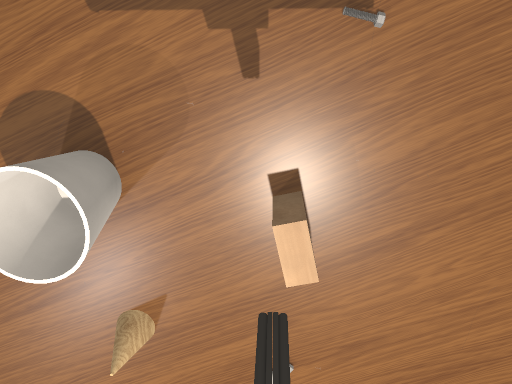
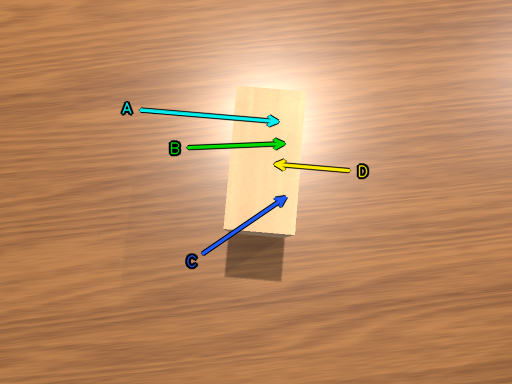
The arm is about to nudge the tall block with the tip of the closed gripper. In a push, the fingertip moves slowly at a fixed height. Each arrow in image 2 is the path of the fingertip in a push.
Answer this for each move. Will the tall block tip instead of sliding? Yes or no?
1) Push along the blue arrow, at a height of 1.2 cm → No
